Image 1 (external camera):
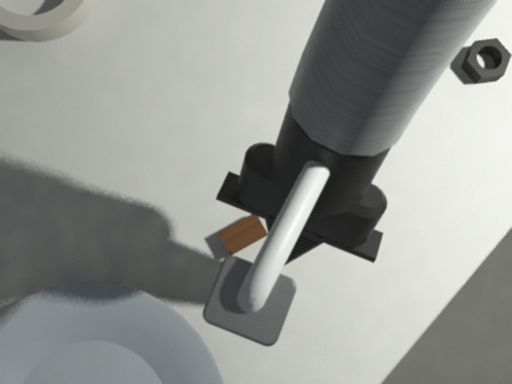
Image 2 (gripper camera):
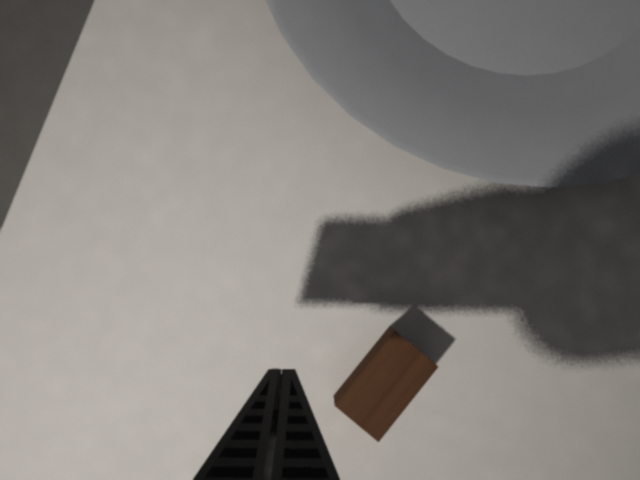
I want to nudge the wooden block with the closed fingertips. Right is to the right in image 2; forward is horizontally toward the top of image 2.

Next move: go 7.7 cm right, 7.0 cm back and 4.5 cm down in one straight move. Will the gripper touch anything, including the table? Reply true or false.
true
